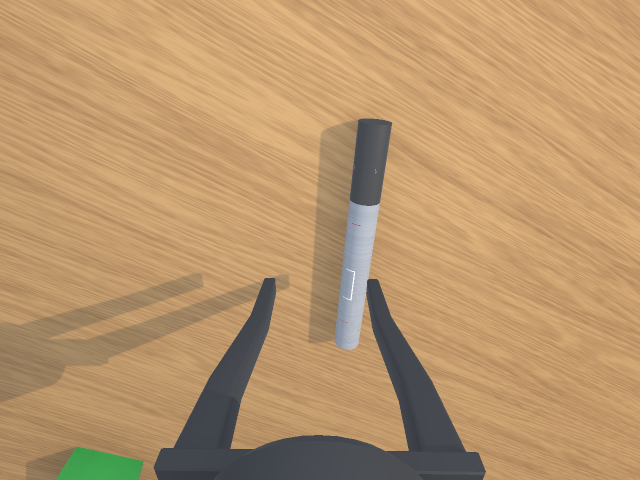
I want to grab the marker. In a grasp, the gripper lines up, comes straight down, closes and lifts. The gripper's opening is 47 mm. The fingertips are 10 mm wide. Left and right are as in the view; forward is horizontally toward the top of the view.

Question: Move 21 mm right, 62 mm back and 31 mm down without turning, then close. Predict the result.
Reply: It's held firmly, and lifts cleanly.

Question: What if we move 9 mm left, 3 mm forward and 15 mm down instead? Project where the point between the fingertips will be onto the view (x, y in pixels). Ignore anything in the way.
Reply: [305, 265]

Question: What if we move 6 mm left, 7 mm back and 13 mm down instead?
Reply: [310, 283]

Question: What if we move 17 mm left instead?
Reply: [288, 286]

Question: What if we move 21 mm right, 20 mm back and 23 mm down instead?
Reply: [355, 291]
